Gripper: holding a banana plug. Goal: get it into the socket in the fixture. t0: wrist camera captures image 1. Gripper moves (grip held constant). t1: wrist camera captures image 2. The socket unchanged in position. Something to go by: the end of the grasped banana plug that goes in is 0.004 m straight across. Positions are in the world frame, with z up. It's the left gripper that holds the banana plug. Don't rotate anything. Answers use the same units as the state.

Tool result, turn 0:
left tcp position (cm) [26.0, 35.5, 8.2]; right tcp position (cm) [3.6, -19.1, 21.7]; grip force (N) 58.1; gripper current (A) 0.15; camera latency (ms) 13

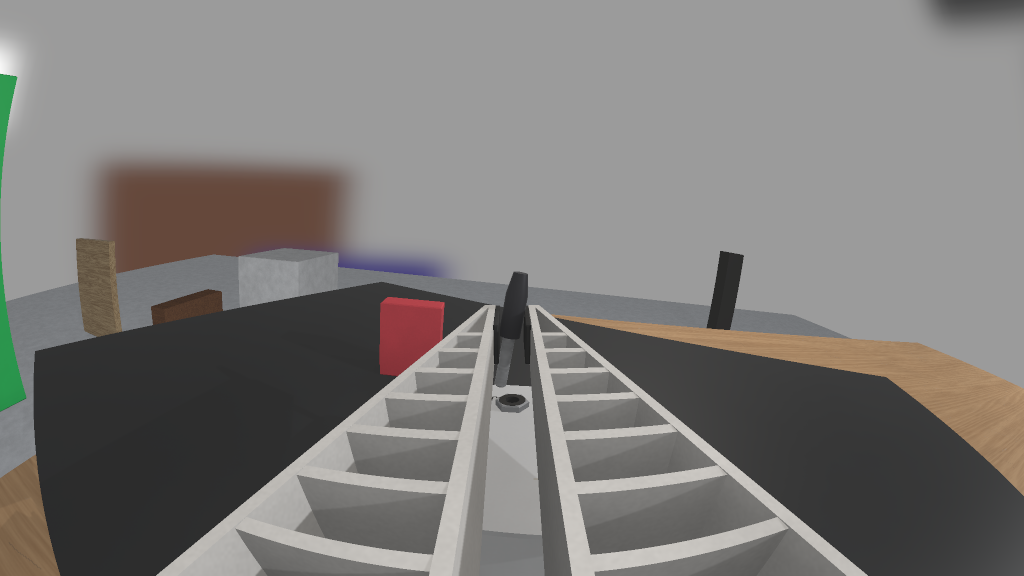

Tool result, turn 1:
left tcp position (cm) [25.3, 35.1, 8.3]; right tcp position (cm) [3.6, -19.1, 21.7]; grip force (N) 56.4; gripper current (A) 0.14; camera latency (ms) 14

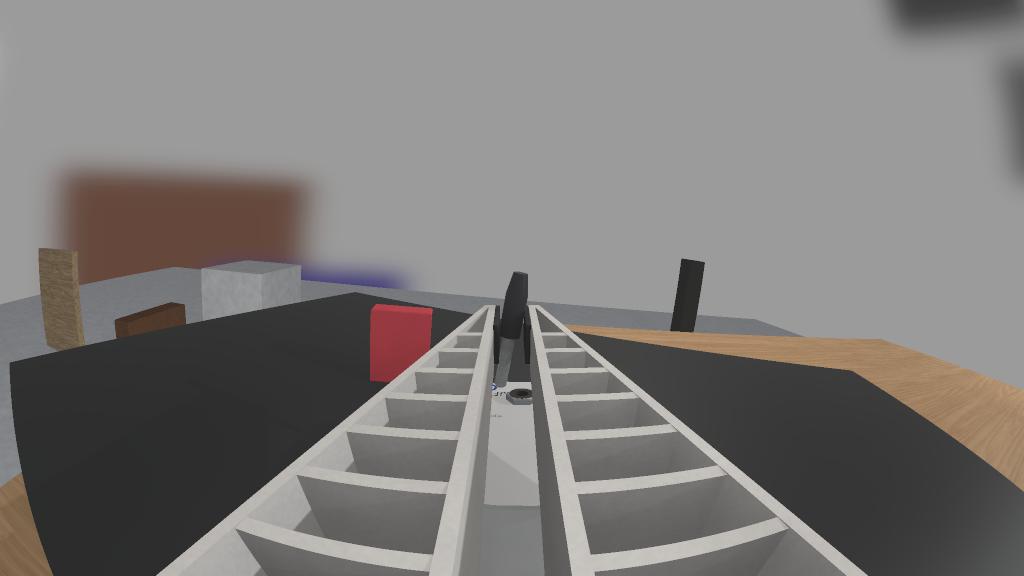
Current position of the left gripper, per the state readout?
[25.3, 35.1, 8.3]

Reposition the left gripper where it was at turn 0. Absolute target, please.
[26.0, 35.5, 8.2]

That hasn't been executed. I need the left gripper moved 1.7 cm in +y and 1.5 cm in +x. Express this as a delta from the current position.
[1.5, 1.7, 0.0]
